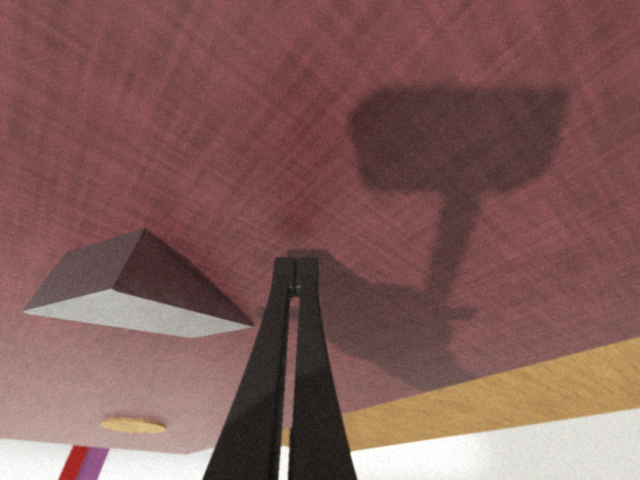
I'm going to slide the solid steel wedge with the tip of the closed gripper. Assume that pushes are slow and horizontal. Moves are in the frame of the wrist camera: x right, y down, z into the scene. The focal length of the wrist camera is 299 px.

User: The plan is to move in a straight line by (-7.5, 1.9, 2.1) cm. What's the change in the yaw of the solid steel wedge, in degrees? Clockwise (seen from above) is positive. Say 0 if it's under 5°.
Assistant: 0

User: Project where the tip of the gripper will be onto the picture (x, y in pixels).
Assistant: (154, 295)

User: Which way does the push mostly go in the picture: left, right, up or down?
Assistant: left

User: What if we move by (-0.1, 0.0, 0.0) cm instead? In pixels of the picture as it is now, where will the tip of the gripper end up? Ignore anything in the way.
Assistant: (295, 262)

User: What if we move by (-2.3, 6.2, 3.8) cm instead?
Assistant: (262, 366)
